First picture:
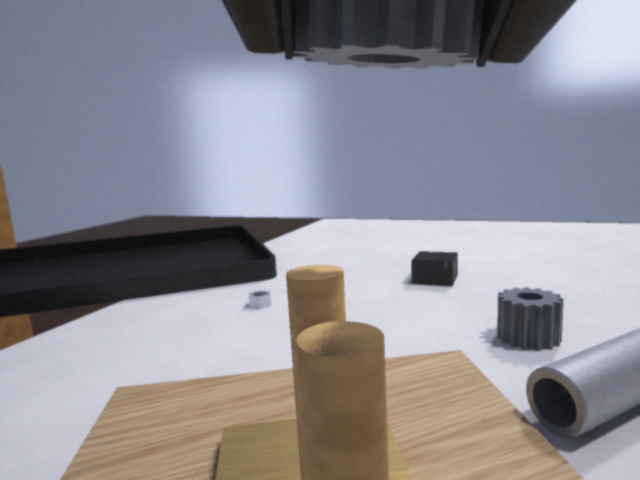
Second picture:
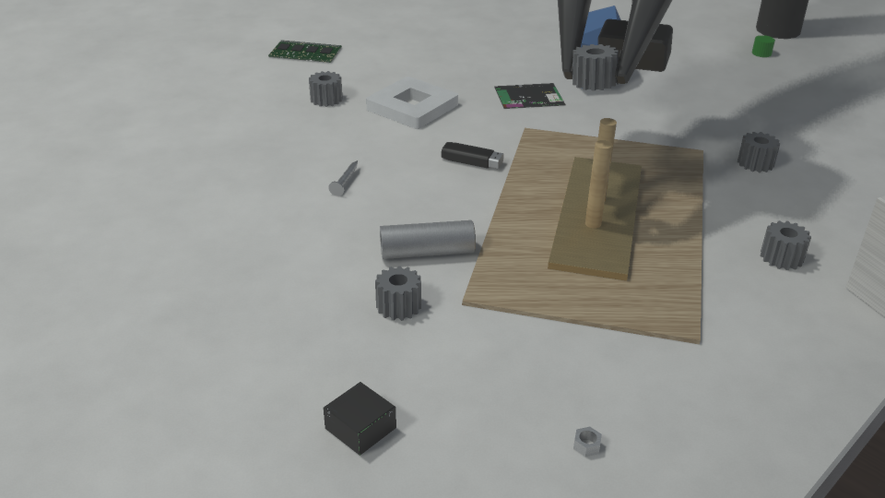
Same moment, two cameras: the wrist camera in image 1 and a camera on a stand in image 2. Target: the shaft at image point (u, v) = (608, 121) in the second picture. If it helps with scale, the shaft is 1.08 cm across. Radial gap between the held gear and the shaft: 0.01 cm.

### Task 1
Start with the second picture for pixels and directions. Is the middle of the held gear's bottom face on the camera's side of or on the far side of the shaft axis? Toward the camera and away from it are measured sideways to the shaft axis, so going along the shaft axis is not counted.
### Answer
Camera's side
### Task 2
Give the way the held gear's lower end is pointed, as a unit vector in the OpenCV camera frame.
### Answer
[0.05, 0.85, 0.52]
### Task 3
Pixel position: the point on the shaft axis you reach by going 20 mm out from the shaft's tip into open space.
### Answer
(612, 94)
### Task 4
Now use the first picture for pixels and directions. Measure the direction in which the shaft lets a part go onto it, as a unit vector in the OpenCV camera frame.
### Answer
[0.05, 0.98, 0.20]
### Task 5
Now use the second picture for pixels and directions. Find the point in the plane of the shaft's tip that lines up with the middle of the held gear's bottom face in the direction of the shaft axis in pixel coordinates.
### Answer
(588, 133)
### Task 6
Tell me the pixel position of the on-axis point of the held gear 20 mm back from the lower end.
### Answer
(595, 51)
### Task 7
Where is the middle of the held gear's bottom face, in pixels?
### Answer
(594, 82)
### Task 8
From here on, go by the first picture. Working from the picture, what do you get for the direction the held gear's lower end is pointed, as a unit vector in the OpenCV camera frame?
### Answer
[-0.04, 0.97, 0.25]
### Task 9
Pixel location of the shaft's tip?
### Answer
(340, 337)
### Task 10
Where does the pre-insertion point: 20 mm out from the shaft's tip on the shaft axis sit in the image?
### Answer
(331, 173)
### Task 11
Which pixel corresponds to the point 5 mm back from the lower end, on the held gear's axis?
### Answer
(385, 23)
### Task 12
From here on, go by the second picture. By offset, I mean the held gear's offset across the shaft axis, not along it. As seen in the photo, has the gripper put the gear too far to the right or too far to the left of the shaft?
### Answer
It has put it too far to the left.
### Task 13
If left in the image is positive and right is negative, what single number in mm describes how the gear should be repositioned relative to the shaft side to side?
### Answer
-12.0 mm
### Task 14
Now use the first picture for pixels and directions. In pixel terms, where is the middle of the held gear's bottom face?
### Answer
(383, 59)
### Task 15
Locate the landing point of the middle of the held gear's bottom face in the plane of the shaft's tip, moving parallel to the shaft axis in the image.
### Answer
(389, 285)
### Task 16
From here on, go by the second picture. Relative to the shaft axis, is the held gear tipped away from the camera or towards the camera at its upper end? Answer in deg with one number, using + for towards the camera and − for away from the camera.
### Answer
-4
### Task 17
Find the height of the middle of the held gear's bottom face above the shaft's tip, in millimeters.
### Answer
35.4 mm
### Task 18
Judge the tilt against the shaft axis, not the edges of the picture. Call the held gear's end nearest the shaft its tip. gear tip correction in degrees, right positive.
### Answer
-5
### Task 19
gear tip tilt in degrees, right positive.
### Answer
5
